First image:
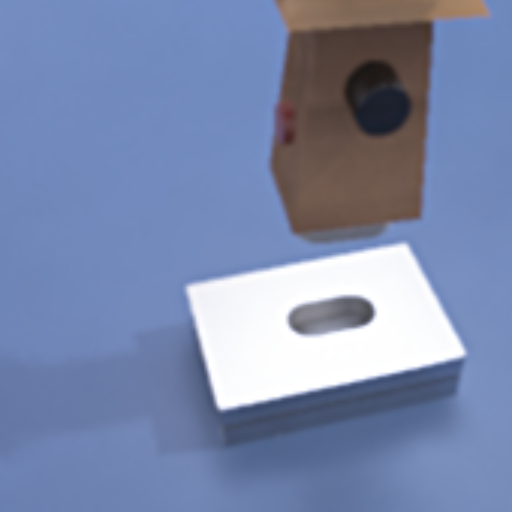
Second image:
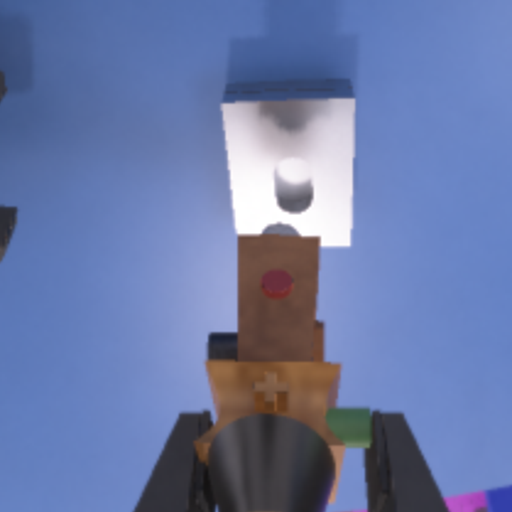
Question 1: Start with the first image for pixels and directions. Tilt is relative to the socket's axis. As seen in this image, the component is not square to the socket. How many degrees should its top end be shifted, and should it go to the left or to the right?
3 degrees, to the left
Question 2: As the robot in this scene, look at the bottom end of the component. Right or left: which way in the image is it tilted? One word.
left
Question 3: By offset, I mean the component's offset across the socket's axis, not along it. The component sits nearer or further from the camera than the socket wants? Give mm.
Nearer, 2.6 mm.
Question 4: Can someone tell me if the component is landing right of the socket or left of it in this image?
It's landing right of it.
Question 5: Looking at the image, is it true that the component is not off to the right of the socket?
No
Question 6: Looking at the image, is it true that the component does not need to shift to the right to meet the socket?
Yes
